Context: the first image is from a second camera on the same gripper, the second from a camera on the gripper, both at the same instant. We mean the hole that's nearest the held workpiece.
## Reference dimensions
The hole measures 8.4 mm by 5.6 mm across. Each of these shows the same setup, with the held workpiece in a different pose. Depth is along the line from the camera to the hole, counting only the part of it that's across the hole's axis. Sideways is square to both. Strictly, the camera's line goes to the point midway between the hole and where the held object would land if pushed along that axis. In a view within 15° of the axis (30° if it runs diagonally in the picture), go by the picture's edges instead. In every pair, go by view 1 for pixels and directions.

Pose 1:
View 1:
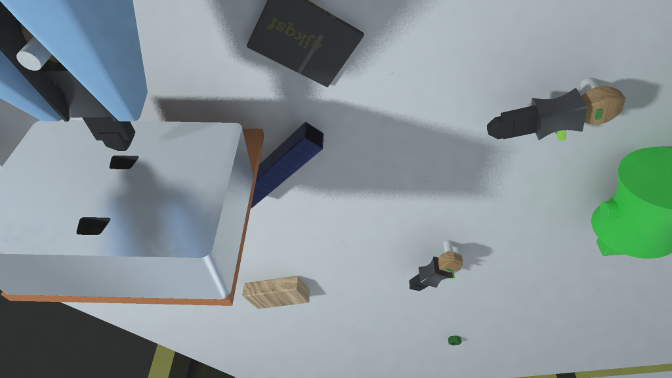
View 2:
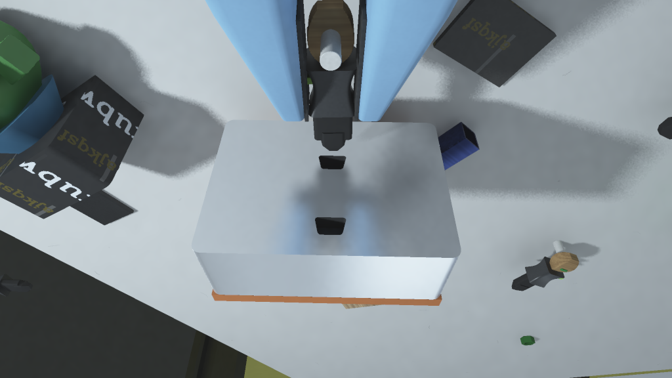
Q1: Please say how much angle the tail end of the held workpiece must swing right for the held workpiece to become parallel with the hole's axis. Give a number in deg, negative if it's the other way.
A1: 0
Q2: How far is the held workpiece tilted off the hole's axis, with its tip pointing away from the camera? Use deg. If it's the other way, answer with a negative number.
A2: -2
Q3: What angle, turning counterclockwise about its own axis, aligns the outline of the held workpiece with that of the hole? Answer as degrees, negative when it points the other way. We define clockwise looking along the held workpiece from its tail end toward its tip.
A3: -1
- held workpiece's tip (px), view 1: (122, 148)
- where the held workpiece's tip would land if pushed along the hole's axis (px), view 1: (127, 155)

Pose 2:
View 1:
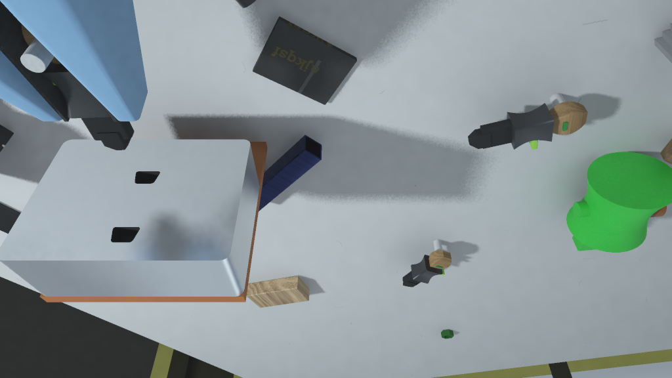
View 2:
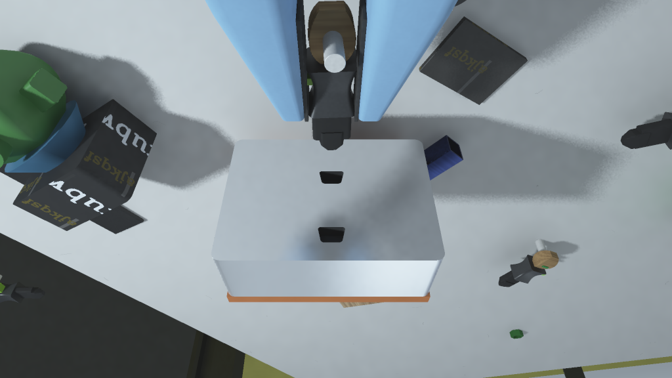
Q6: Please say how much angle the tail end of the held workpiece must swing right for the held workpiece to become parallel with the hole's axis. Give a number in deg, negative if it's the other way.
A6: 0
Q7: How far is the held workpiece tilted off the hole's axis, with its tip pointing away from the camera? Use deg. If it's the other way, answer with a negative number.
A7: 0
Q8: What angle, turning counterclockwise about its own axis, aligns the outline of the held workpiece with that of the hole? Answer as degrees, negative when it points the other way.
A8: -3
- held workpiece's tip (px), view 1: (121, 147)
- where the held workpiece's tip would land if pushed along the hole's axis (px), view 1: (143, 185)
